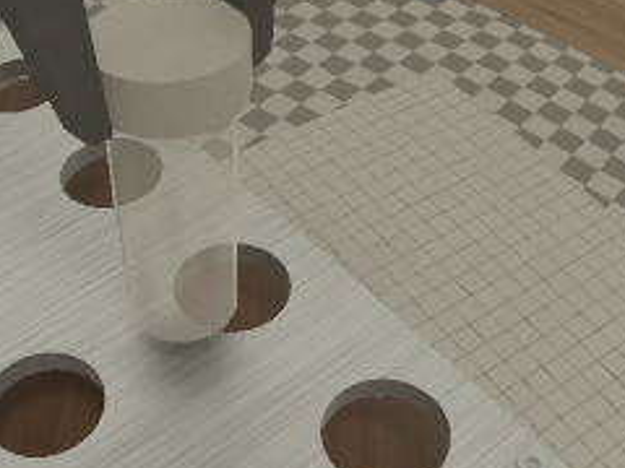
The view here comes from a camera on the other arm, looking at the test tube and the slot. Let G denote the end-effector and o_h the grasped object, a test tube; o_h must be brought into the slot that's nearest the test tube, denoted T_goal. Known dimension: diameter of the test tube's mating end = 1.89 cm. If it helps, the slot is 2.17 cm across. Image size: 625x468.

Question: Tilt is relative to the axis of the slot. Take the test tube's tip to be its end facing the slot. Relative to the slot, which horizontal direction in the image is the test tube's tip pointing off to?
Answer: Left

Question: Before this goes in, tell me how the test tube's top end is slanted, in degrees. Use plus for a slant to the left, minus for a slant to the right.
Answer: -2°

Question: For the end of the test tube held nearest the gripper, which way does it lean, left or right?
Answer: right

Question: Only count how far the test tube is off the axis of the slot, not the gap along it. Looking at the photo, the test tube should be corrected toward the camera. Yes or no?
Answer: No

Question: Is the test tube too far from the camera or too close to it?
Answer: Too close to the camera, by 9.0 mm.

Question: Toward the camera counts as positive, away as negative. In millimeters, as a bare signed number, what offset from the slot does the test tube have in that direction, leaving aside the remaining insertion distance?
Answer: 9.0

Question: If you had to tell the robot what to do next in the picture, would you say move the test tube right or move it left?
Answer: I'd say move it right.

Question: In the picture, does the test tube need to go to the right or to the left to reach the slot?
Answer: It needs to go to the right.
